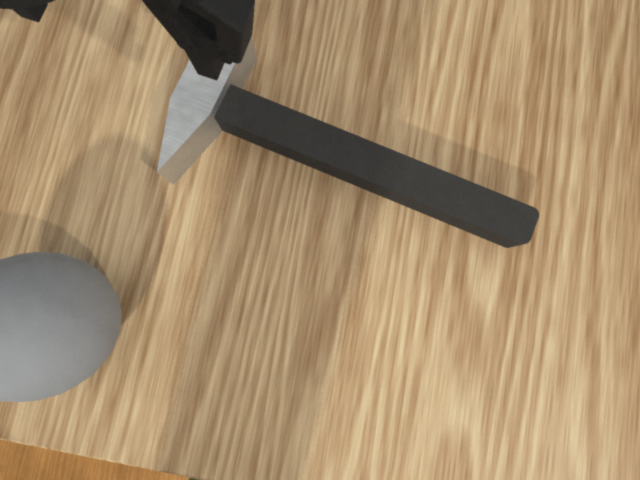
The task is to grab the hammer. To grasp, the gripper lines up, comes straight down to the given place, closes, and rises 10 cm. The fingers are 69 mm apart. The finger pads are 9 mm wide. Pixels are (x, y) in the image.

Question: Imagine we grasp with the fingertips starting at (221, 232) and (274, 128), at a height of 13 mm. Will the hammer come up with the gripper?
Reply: No.
